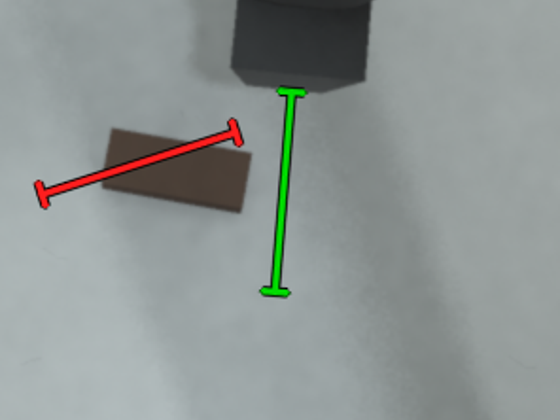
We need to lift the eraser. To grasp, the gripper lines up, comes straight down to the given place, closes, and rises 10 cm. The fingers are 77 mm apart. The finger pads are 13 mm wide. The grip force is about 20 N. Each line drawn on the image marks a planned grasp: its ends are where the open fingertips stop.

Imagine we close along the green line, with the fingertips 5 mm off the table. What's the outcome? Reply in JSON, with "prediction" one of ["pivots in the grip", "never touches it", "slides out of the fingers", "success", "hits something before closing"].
{"prediction": "never touches it"}
